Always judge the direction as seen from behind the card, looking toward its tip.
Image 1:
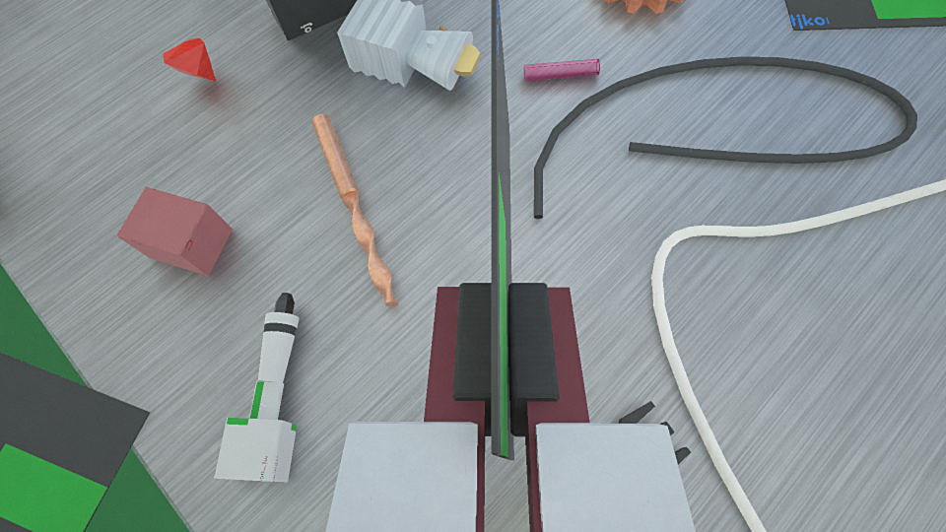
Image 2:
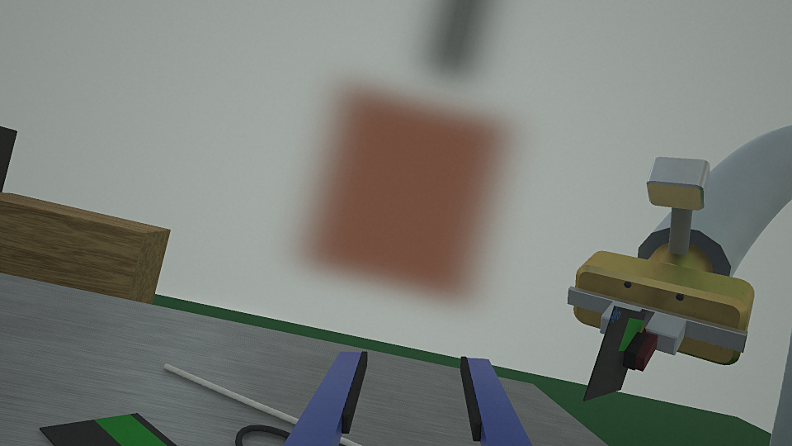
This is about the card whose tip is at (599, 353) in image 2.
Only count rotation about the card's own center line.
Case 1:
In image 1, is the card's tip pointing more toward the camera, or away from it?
away
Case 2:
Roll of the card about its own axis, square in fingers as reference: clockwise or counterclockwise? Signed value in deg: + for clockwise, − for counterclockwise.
-4
